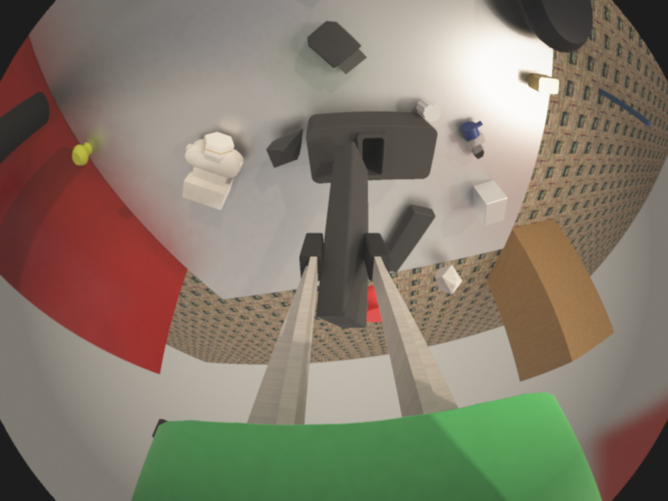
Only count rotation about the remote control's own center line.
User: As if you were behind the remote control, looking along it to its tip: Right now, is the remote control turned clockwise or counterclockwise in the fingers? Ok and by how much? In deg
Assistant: Counterclockwise, 24.3°

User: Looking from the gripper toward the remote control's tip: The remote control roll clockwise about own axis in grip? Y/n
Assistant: No

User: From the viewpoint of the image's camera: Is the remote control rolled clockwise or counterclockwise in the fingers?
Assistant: Counterclockwise
